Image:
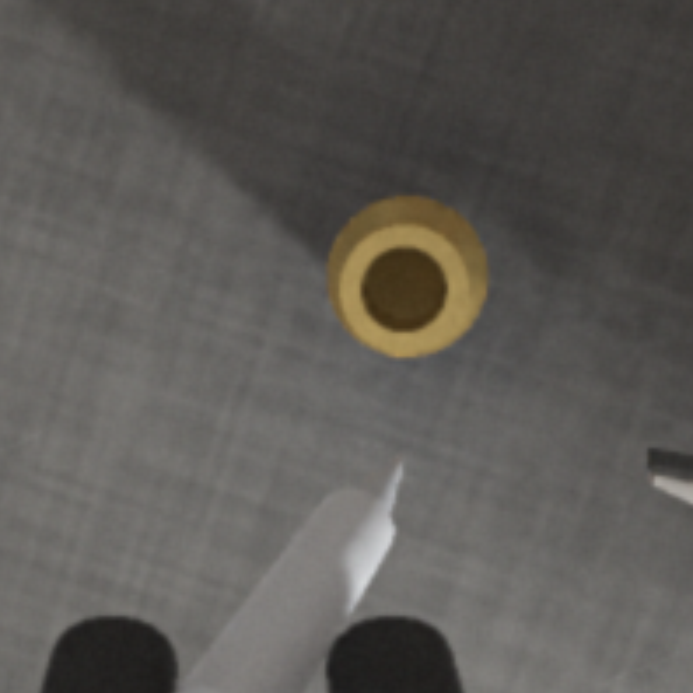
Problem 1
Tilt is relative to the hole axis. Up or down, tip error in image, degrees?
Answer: Up 8°
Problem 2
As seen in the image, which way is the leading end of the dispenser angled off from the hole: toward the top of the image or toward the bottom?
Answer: top
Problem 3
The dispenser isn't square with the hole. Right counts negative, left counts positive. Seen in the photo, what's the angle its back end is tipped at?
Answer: 11°
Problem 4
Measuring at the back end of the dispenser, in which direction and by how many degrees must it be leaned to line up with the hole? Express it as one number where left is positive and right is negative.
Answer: -11°
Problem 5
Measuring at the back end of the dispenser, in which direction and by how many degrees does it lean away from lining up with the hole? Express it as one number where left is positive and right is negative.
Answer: +11°
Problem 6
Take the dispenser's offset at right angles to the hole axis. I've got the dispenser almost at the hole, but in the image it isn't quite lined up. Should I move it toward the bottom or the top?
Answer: top
